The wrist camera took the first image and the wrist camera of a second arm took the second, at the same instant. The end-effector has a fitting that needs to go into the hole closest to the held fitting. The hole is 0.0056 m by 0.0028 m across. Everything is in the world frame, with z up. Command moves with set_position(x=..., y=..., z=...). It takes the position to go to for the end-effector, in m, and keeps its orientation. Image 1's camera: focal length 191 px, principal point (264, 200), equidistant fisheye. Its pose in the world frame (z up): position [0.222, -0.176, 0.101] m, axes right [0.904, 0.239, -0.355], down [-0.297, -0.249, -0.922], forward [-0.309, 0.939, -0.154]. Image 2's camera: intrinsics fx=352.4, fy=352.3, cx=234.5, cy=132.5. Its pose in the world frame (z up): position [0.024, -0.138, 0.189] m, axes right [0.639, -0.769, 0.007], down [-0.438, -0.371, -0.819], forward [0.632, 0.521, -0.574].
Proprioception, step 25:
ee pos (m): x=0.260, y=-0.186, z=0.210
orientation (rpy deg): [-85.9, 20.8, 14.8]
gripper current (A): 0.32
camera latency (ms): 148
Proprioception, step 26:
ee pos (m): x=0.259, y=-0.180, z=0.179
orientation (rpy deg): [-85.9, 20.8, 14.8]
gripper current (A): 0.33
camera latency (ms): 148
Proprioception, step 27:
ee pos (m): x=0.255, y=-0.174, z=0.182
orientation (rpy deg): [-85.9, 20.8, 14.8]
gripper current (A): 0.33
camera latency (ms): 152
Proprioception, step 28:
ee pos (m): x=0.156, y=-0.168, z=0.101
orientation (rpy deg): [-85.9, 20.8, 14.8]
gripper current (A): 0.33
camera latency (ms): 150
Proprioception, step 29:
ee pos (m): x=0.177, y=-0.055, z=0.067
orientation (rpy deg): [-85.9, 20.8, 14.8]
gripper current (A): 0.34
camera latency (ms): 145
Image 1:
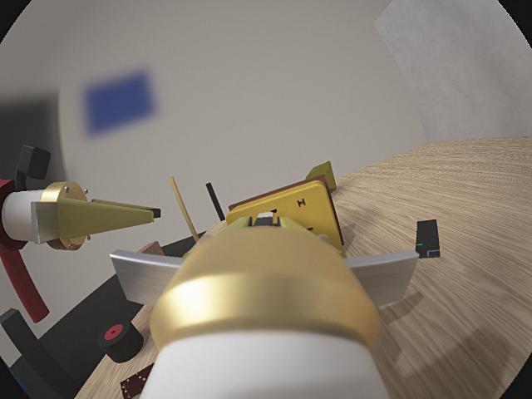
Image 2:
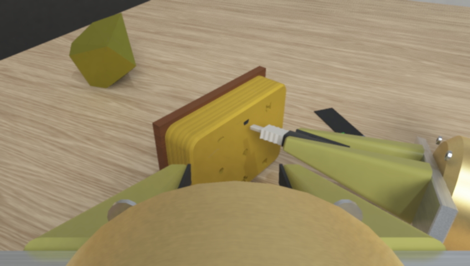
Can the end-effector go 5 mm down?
set_position(x=0.177, y=-0.055, z=0.062)
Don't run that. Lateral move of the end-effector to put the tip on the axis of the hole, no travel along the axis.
set_position(x=0.181, y=-0.055, z=0.065)
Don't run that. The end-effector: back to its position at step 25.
set_position(x=0.260, y=-0.186, z=0.210)
